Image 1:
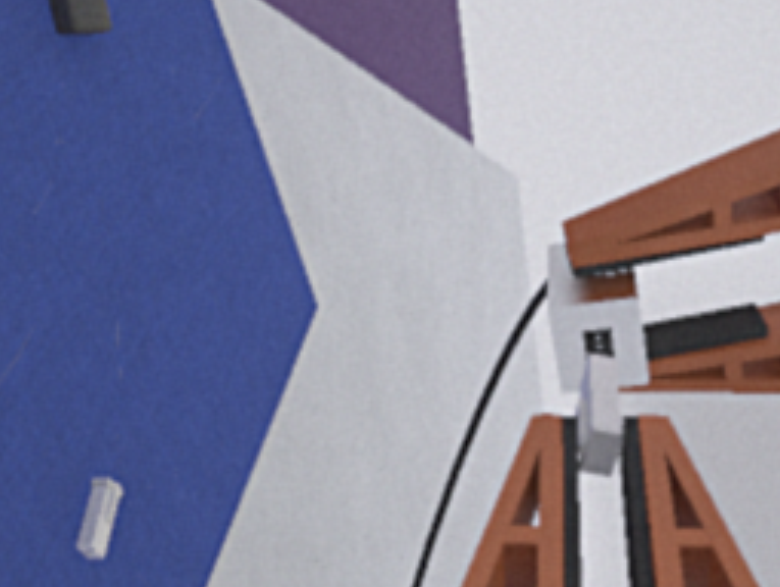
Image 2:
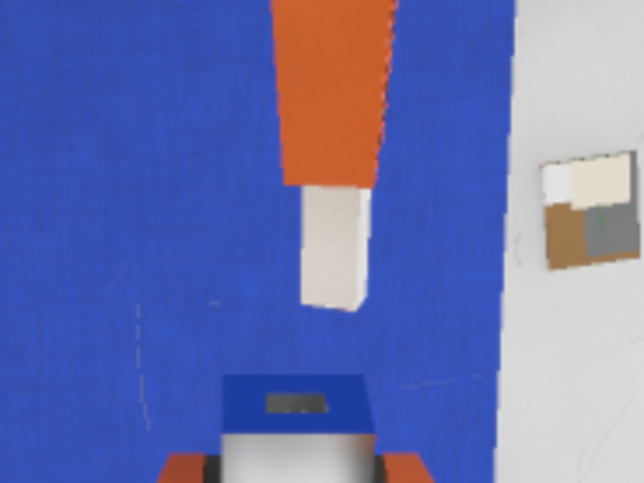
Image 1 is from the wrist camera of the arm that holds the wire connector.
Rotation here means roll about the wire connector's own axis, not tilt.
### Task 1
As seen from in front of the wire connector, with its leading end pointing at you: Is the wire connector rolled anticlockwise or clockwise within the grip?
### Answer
Anticlockwise

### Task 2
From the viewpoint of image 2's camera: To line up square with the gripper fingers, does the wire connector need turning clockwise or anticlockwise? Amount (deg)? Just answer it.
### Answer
Anticlockwise, 12 degrees

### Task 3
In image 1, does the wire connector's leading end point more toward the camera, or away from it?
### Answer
Away
